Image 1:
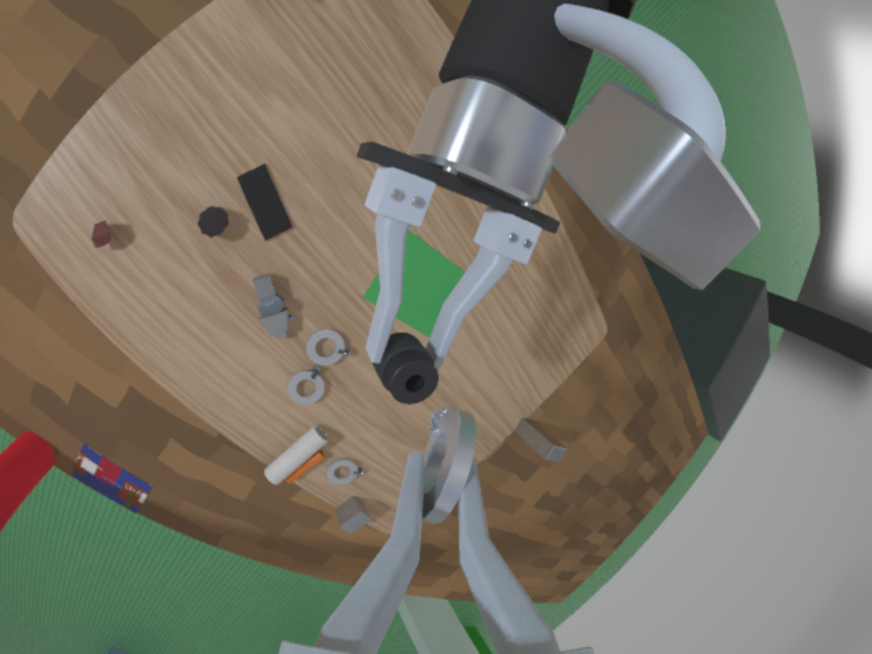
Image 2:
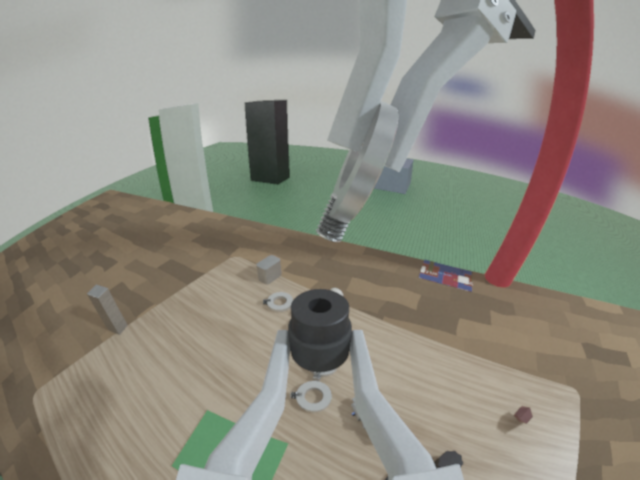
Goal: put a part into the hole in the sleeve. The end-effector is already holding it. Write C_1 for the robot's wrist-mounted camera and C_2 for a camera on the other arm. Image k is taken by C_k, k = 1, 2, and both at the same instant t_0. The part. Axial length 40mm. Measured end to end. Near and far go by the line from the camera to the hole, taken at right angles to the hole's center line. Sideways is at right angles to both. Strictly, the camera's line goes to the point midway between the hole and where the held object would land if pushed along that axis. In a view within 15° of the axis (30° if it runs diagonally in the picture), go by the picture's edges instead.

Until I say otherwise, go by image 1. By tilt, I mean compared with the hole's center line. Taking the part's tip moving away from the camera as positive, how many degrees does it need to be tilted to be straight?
-12°

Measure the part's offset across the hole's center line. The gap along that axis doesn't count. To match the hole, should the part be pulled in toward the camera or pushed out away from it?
Pushed out

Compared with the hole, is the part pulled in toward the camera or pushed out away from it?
Pulled in

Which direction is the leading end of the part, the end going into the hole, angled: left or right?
right
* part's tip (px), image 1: (442, 416)
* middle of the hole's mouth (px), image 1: (415, 383)
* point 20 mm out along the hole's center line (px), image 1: (433, 412)
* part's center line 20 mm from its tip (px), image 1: (442, 458)
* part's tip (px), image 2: (328, 235)
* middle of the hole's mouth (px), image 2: (319, 305)
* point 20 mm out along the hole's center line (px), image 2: (319, 255)
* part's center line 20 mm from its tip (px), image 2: (357, 170)
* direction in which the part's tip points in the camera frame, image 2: [-0.38, 0.88, 0.29]
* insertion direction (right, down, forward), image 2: [0.00, 0.90, 0.44]
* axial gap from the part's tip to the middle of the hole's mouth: 29 mm
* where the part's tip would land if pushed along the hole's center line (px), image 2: (327, 314)
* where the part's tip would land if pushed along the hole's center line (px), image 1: (413, 372)
